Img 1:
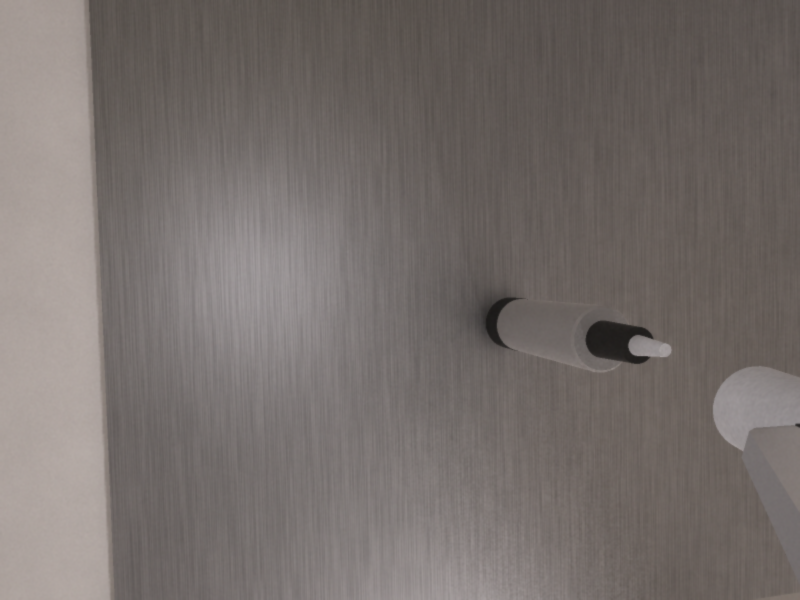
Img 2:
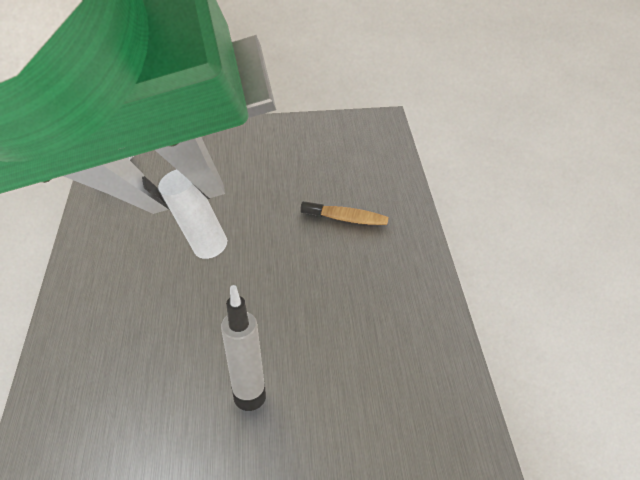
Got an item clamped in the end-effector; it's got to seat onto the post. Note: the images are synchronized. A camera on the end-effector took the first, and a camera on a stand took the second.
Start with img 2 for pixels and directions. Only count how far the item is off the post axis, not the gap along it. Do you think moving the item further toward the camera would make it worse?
Yes
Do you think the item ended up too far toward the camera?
Yes
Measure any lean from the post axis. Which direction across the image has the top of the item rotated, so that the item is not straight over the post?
Left
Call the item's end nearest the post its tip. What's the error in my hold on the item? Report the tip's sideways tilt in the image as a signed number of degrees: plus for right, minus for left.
13°
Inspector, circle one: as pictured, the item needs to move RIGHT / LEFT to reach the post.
Right
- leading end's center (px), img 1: (755, 408)
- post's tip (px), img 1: (665, 350)
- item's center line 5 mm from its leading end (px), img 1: (773, 416)
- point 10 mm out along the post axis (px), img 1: (698, 356)
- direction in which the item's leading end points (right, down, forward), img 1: [0.01, -0.08, 1.00]
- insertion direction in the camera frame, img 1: [-0.22, -0.03, 0.98]
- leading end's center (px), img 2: (210, 245)
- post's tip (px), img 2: (233, 287)
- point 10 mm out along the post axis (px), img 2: (230, 271)
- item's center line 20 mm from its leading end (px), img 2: (191, 209)
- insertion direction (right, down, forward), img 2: [0.01, 0.72, 0.69]
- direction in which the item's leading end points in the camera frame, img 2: [0.23, 0.66, 0.71]
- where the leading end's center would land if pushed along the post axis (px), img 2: (220, 298)
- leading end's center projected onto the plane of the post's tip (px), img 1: (641, 378)
